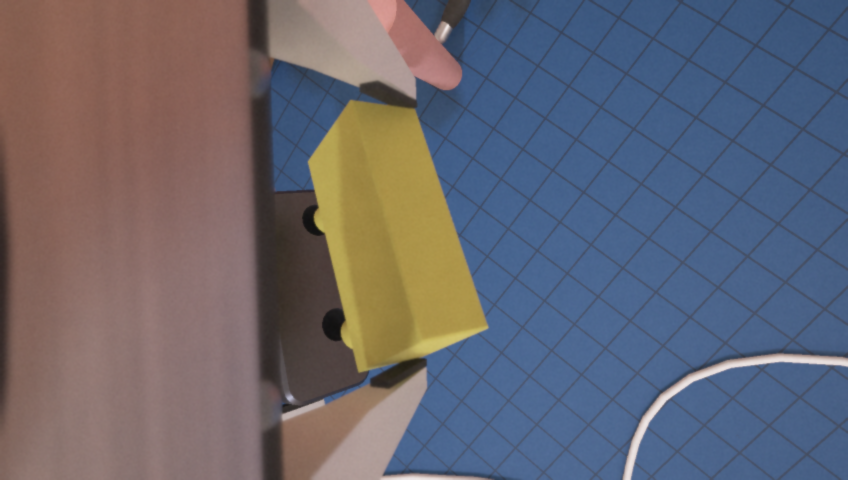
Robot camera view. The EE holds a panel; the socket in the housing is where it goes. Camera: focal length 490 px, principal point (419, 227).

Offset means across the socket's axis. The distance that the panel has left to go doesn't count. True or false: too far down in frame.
True
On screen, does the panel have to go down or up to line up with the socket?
Up
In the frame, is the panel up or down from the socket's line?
It's down from the line in the frame.
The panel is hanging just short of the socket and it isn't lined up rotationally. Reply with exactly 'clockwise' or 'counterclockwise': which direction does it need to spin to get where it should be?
counterclockwise
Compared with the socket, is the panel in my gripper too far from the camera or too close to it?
It's too close to the camera.
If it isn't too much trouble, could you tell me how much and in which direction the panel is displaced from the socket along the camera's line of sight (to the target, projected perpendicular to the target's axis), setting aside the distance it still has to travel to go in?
6 mm toward the camera
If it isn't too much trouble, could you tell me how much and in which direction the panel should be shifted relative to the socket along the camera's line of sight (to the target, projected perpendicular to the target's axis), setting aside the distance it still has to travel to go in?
6 mm away from the camera
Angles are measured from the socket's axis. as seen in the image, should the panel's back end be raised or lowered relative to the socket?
it should be lowered.
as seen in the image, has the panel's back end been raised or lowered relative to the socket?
it's been raised.
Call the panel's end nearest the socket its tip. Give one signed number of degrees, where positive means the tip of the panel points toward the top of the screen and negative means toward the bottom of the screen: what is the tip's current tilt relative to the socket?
-14
